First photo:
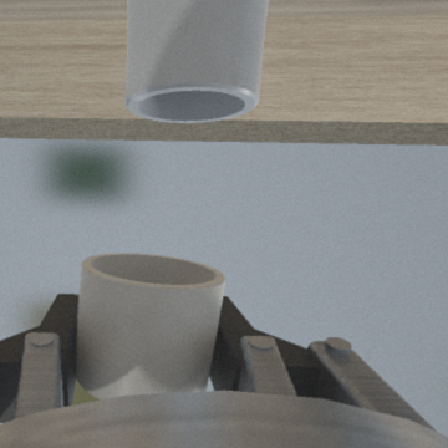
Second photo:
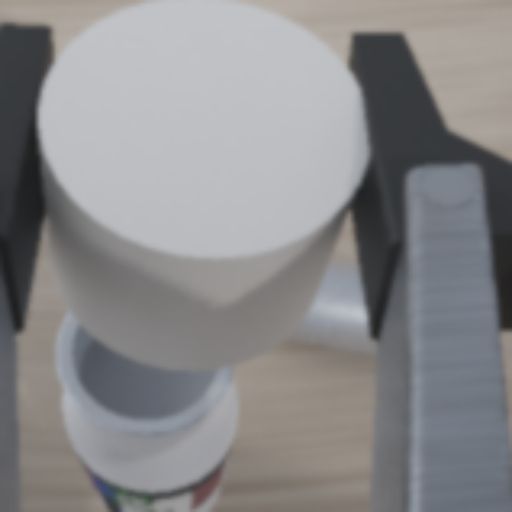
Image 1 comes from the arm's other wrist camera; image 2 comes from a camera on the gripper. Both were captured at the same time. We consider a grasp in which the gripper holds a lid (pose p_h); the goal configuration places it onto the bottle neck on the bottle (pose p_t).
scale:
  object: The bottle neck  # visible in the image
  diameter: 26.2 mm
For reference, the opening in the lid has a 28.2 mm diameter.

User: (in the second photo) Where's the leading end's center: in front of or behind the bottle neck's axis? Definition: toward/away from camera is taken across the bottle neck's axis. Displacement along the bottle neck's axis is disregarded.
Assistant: Behind
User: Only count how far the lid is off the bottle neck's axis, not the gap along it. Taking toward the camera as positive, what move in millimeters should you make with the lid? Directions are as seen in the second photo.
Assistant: 2.9 mm
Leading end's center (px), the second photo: (187, 249)
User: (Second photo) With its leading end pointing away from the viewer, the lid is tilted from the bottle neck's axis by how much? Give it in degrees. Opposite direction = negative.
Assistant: -6
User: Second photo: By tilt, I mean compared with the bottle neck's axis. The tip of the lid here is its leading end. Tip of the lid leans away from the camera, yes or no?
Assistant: No
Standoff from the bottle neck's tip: 33.0 mm
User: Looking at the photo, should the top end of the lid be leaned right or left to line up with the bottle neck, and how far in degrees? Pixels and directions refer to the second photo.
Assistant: Left, 3°
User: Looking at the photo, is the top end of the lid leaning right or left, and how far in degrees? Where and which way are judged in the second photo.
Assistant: Right, 3°
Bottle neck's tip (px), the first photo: (189, 107)
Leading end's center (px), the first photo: (152, 267)
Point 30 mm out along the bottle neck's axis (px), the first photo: (180, 256)
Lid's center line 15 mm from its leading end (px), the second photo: (196, 181)
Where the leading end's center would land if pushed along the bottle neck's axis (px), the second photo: (184, 334)
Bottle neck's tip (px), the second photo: (145, 352)
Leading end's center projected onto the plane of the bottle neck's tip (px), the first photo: (160, 111)
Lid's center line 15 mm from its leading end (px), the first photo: (145, 328)
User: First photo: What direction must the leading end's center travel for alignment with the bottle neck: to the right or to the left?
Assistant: Right
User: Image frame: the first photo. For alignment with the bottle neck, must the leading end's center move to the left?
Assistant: No
